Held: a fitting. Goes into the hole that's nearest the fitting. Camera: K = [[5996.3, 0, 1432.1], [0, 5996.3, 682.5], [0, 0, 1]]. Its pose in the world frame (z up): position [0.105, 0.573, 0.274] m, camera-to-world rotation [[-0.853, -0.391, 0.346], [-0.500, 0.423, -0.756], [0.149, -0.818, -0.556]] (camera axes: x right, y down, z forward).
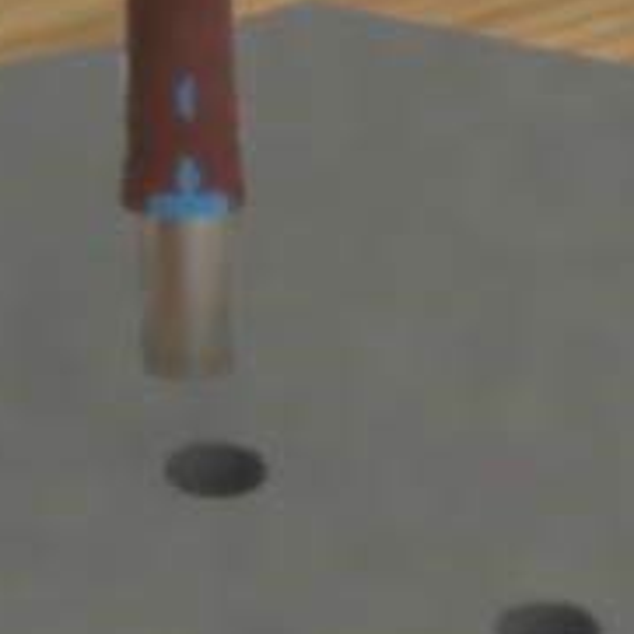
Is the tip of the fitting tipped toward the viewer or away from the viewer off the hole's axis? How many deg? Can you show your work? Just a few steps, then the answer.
If it were straight, the fitting would be seen about 58° from end-on
It's seen about 74° from end-on
Its rear end leans 74 - 58 = 16° away from the viewer, so its tip points toward the viewer
Answer: toward, 16°
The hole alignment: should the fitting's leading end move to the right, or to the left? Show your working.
Tip at [187, 367], hole at [214, 468]
Gap along the axis ≈ 12.3 mm
Pushed straight in, it lands at [182, 512]
Its miss has a component of 30.4 px to the left
Scale that way ≈ 14.17 px/mm
Offset = 30.4 / 14.17 = 2.1 mm
Answer: right
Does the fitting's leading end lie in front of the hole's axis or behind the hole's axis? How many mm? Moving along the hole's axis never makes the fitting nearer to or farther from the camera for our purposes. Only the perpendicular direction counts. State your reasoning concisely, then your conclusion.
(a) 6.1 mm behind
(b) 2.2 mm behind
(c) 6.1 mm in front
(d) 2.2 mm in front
Tip at [187, 367], hole at [214, 468]
Gap along the axis ≈ 12.3 mm
Pushed straight in, it lands at [182, 512]
Its miss has a component of 46.2 px toward the viewer
Scale that way ≈ 7.62 px/mm
Offset = 46.2 / 7.62 = 6.1 mm
Answer: c
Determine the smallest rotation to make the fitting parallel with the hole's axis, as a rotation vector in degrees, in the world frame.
[-10, -13, 0]
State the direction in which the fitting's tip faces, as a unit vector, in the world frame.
[-0.22, 0.18, -0.96]
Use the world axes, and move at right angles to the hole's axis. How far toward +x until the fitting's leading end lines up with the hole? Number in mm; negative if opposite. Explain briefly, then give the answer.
Move to the right ≈ 2.1 mm, along [-0.78, -0.63, 0.00]
Move away from the viewer ≈ 6.1 mm, along [0.63, -0.78, 0.00]
x: 2.1 × -0.78 + 6.1 × 0.63 = 2.2 mm
Answer: 2.2
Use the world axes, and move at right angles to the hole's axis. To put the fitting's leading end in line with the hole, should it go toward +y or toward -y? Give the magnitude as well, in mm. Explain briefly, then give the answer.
Move to the right ≈ 2.1 mm, along [-0.78, -0.63, 0.00]
Move away from the viewer ≈ 6.1 mm, along [0.63, -0.78, 0.00]
y: 2.1 × -0.63 + 6.1 × -0.78 = -6.1 mm
Answer: -y, 6.1 mm
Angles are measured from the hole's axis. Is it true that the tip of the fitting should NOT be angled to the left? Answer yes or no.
no
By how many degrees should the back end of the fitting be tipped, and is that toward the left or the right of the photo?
4°, toward the right.
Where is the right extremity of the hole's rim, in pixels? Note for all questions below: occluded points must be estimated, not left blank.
[265, 470]
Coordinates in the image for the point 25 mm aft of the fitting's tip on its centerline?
[179, 19]
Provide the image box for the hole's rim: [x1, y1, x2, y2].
[162, 440, 265, 495]
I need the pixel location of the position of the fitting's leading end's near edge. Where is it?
[186, 380]
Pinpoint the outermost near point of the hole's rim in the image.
[213, 495]
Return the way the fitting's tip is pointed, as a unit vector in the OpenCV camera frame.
[-0.04, 0.95, 0.32]
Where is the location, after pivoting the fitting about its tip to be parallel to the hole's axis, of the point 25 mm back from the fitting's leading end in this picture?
[200, 57]
